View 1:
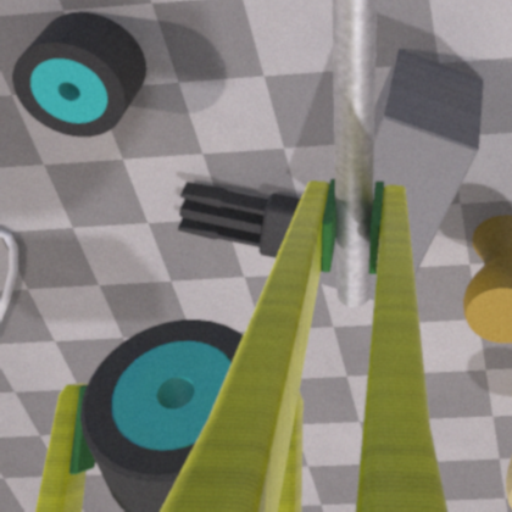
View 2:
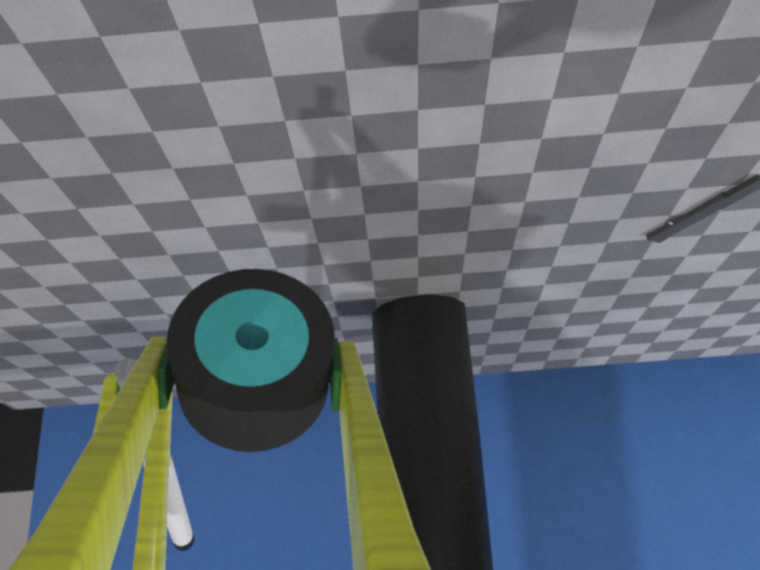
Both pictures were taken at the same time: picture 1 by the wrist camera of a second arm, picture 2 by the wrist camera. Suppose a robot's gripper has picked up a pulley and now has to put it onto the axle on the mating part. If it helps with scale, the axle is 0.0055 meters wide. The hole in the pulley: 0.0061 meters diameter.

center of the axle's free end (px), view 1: (354, 293)
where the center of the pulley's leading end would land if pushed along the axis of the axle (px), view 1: (162, 332)
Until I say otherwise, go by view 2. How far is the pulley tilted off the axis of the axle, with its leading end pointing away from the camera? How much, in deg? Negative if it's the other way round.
-3
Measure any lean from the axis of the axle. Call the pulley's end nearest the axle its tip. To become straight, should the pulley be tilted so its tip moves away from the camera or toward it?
It should be tilted so its tip moves away from the camera.
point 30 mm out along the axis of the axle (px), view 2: (104, 302)
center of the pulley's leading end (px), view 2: (254, 382)
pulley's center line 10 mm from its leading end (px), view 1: (185, 422)
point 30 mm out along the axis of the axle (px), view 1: (354, 395)
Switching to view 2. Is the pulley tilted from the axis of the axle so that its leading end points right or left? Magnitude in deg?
1° right
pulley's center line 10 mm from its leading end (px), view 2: (253, 359)
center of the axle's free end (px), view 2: (126, 369)
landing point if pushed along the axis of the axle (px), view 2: (254, 413)
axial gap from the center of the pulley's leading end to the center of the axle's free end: 17 mm
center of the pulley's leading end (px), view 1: (175, 392)
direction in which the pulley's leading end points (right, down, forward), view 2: [-0.12, 0.57, 0.81]
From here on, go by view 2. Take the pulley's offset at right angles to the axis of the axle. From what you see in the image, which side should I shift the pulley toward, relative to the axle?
The left
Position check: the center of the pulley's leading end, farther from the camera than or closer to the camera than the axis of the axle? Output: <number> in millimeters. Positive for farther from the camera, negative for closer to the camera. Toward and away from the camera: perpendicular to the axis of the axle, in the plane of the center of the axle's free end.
-17
